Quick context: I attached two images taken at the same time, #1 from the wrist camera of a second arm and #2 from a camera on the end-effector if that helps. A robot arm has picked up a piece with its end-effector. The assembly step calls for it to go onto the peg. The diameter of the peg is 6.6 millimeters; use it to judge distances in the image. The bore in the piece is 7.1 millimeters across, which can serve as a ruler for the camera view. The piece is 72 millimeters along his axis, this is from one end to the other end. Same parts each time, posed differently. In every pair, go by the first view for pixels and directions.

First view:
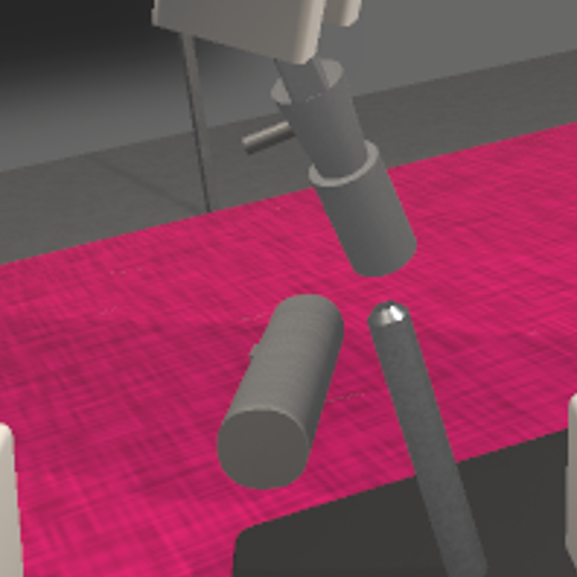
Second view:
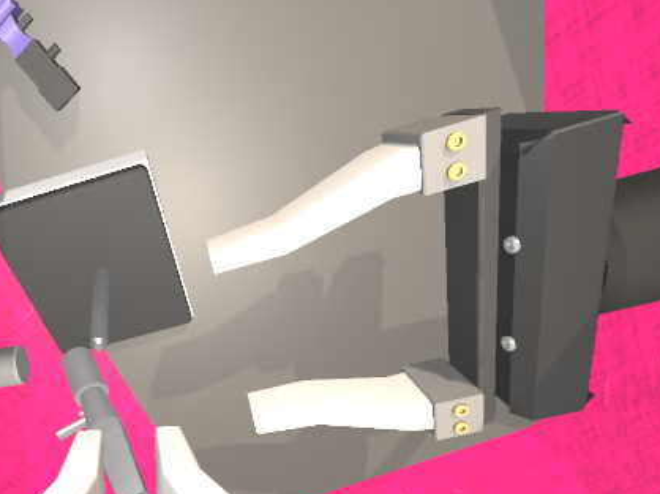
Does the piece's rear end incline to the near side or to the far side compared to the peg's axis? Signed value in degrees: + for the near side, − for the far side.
18
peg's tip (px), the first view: (384, 306)

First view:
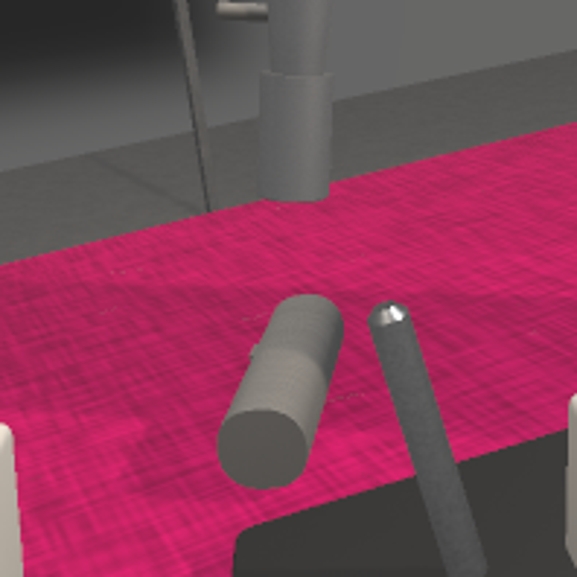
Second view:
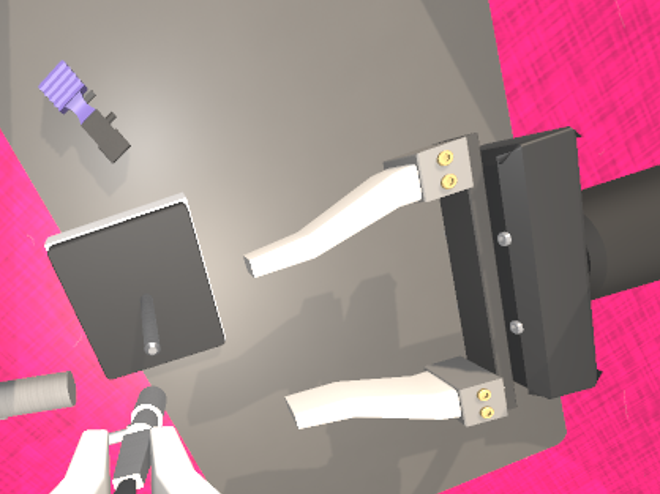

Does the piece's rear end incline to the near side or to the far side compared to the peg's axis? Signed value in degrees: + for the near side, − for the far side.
-3
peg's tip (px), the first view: (384, 306)

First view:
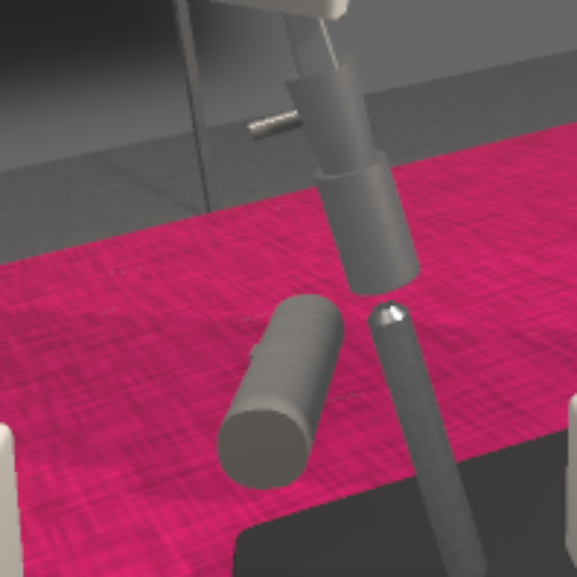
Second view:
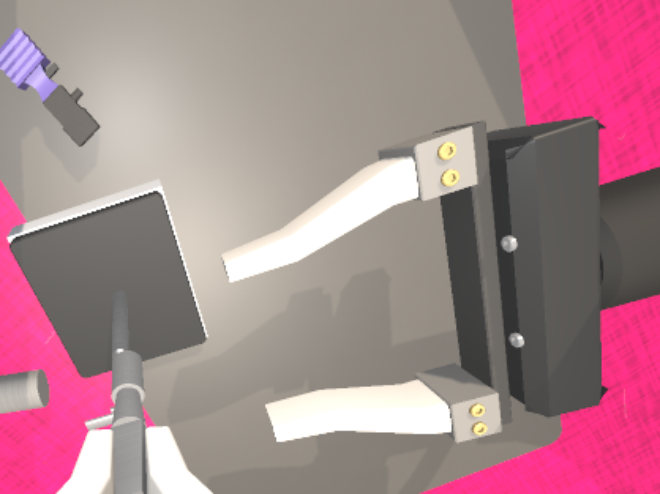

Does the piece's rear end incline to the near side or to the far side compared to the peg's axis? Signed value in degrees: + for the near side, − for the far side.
0
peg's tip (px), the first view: (384, 306)
